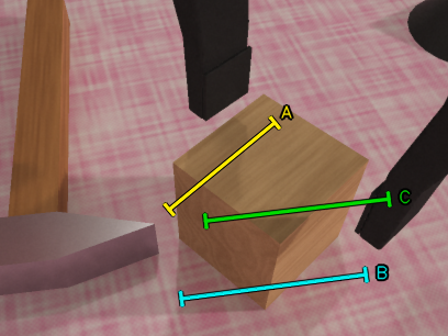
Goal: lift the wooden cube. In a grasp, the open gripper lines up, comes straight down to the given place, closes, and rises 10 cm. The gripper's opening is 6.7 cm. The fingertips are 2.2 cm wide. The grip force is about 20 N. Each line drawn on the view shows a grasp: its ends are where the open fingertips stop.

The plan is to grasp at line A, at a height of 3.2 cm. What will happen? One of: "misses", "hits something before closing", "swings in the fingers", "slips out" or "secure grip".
secure grip
